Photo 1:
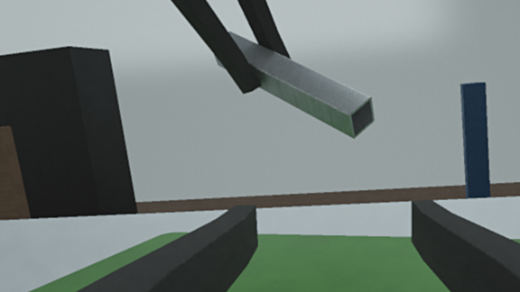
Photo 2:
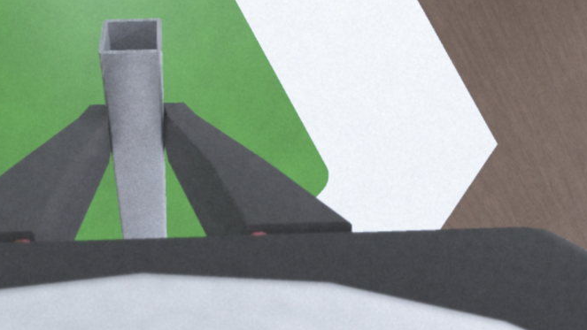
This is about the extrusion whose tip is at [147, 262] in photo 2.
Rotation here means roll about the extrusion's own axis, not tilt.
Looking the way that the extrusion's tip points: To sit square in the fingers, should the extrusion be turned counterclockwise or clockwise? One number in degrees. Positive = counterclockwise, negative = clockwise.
3

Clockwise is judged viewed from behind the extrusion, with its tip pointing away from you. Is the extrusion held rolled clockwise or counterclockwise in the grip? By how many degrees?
Clockwise, 3°

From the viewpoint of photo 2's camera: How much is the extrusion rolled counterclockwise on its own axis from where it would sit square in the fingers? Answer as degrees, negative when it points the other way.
-3

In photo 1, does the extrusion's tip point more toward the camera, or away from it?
Toward
